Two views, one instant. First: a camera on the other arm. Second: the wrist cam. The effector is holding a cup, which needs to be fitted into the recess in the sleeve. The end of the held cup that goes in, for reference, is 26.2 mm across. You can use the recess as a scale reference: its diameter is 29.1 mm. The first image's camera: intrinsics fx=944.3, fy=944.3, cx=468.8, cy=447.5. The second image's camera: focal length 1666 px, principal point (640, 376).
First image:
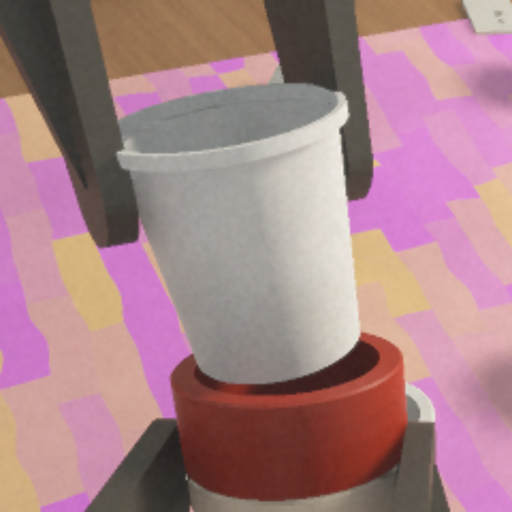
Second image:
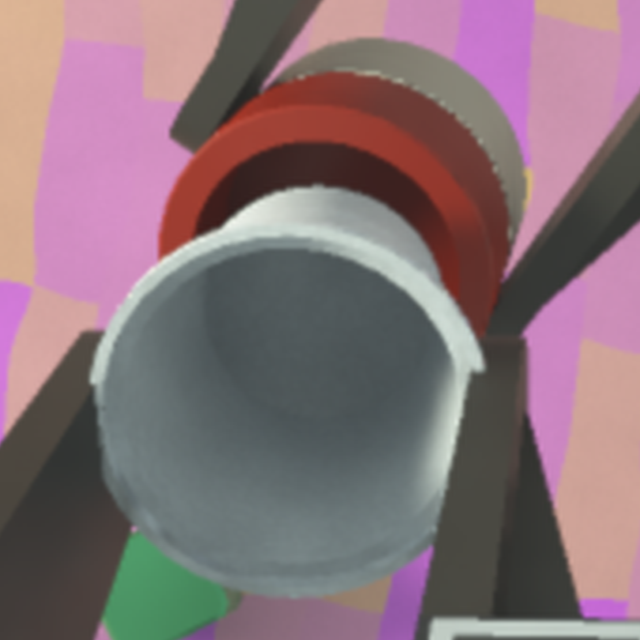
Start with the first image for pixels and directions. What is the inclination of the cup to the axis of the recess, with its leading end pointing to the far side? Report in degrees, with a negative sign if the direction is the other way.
8

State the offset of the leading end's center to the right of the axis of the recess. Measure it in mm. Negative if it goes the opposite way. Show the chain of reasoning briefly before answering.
Leading end at (278, 342), recess at (288, 362)
Gap along the axis ≈ 2.5 mm
Pushed straight in, it lands at (280, 356)
Its miss has a component of 6.9 px left
Scale that way ≈ 6.36 px/mm
Offset = 6.9 / 6.36 = 1.1 mm
=> -1.1

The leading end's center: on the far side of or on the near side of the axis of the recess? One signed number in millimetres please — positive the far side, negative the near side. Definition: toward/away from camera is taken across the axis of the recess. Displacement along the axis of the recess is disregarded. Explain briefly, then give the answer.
The first image: leading end at (278, 342), recess at (288, 362)
The second image: leading end at (321, 307), recess at (325, 272)
Let g be the gap along the axis, d the offset away from the first image's camera, and s the offset to the right in the first image
s ≈ -1.1 mm
In the first image it looks 3.3 mm out along the axis: 0.95 g + 0.32 d = 3.3
In the second image it looks 3.5 mm out along the axis: 0.4 g + 0.9 d + 0.18 s = 3.5
Solving: g = 2.5 mm, d = 3.0 mm
=> 3.0

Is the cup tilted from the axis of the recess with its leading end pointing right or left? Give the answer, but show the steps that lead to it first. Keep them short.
Leading end at (278, 342)
30 mm back along its center line: (233, 155)
If it were straight, that would be at (255, 147)
The difference has a component of 22.3 px left
At about 7.07 px/mm, that's 22.3 / 7.07 = 3.2 mm
Its back end leans asin(3.2 / 30) = 6° that way, so its leading end points right
=> right
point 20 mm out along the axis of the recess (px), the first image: (273, 235)
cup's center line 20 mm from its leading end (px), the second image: (306, 363)
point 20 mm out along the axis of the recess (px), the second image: (280, 342)
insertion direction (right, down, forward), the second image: [0.04, -0.40, 0.92]
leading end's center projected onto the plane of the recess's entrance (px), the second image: (326, 299)
